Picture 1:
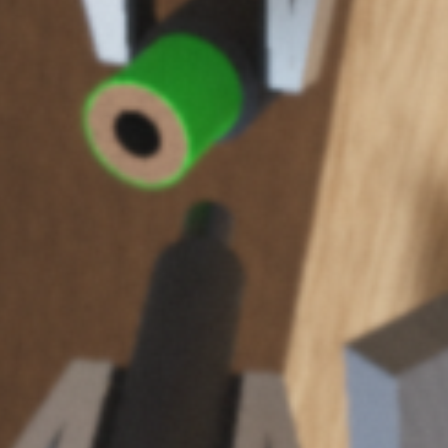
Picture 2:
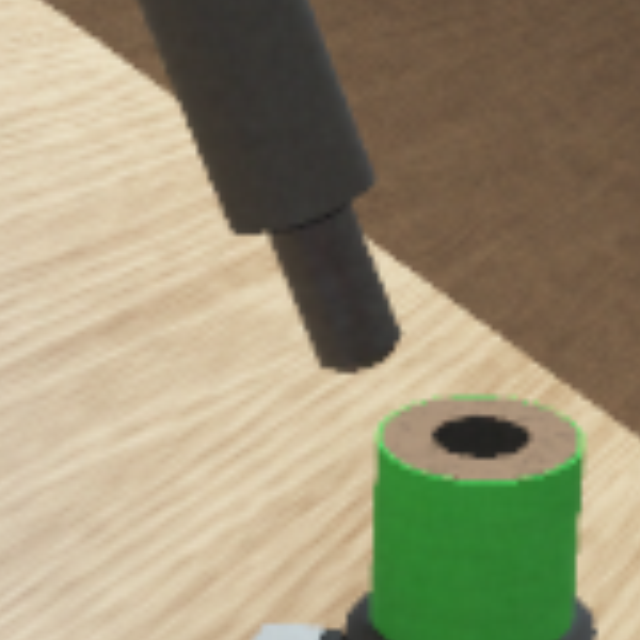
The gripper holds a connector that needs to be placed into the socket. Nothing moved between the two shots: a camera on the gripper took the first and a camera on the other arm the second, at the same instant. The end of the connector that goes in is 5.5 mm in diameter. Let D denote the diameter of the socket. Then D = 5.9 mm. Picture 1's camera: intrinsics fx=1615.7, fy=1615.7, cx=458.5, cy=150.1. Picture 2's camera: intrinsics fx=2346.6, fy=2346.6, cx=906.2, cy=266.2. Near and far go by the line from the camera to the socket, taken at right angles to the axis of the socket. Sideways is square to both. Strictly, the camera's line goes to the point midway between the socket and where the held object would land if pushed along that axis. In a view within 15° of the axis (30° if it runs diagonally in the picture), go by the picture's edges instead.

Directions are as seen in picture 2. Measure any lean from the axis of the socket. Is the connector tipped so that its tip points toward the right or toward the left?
Its tip points toward the right.
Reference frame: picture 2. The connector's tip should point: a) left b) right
a
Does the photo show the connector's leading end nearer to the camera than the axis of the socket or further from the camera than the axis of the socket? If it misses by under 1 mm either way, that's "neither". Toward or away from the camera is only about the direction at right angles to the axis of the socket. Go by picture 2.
Further
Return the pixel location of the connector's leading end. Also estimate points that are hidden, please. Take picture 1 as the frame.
(210, 218)
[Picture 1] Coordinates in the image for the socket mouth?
(137, 134)
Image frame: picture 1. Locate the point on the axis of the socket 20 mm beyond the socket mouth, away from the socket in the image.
(31, 228)
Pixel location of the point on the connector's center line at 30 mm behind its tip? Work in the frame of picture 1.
(175, 394)
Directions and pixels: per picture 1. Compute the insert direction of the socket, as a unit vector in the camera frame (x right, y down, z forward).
[0.34, -0.46, 0.82]
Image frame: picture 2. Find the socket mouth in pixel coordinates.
(481, 437)
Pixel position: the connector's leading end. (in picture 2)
(364, 359)
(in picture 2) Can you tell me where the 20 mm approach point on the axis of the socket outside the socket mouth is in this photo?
(497, 123)
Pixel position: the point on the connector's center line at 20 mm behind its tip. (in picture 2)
(250, 67)
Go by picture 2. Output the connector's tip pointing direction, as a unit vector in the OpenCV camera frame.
[0.27, 0.90, 0.35]
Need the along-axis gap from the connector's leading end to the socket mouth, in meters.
0.0009 m
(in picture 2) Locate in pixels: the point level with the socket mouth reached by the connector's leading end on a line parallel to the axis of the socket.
(364, 371)
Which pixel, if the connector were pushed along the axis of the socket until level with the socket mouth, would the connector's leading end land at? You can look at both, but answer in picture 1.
(214, 214)
